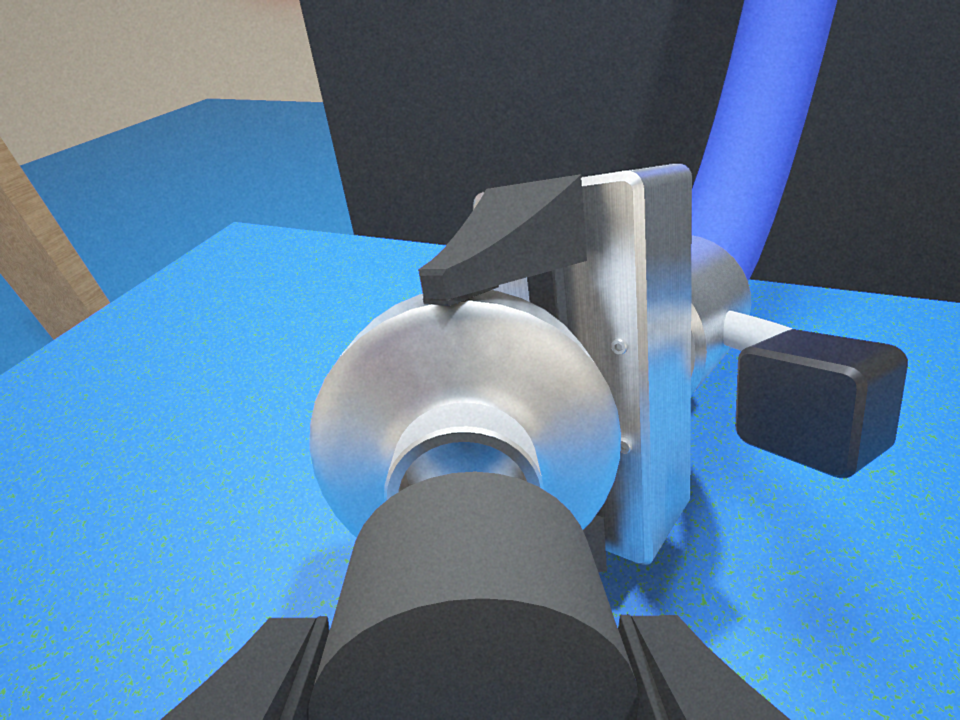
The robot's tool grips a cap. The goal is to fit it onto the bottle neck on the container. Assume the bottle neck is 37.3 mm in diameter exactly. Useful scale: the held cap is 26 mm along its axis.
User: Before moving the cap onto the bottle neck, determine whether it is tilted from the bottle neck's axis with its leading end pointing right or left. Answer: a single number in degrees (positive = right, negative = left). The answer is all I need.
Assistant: -2
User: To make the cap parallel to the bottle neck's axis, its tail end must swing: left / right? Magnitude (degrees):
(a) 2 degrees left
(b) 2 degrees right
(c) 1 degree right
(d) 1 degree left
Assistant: a
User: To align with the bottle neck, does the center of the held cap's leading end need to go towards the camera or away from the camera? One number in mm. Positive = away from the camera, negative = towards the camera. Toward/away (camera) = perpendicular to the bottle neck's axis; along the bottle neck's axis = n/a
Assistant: 1.3
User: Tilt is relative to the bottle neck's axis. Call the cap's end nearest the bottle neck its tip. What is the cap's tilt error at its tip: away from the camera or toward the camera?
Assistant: The tip is off by 2° toward the camera.
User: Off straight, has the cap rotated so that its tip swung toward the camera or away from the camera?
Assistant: Toward the camera
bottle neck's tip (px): (464, 500)
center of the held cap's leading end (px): (471, 571)
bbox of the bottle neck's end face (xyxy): [387, 431, 541, 562]
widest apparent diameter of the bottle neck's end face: 154 px
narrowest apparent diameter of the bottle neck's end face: 131 px
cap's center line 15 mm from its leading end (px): (473, 646)
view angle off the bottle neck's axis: 35 degrees
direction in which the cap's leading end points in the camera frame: [-0.04, -0.36, 0.93]
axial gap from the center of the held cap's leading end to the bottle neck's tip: 23.5 mm
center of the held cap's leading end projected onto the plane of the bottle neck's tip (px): (471, 495)
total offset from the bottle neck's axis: 2.2 mm
